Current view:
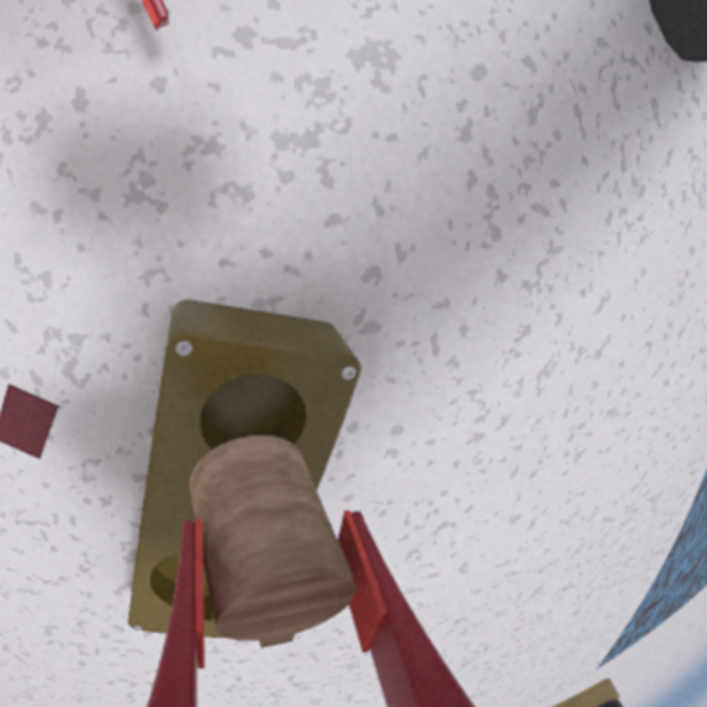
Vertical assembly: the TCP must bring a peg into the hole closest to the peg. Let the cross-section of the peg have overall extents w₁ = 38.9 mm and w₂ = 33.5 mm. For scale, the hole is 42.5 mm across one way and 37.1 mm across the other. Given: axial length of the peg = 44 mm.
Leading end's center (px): [247, 477]
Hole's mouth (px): [253, 421]
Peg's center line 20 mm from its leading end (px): [264, 533]
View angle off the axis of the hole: 34°
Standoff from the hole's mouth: 30.6 mm
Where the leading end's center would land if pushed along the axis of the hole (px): [239, 419]
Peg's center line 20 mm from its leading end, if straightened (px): [254, 527]
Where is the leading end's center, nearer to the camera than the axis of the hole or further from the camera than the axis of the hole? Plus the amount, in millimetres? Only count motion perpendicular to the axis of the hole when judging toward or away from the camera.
1.8 mm nearer
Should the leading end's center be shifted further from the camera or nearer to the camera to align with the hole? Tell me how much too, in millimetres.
1.8 mm further
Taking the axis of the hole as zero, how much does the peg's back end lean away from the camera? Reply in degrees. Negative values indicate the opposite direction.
10
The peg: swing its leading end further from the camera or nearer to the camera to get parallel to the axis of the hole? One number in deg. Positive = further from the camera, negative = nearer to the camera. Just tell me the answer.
10
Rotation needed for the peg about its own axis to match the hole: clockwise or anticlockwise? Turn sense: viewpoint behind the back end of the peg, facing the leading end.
Clockwise
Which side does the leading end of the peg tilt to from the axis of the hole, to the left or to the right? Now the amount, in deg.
6° left
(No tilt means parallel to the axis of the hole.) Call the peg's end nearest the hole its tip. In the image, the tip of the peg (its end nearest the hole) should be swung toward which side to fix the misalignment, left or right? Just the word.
right
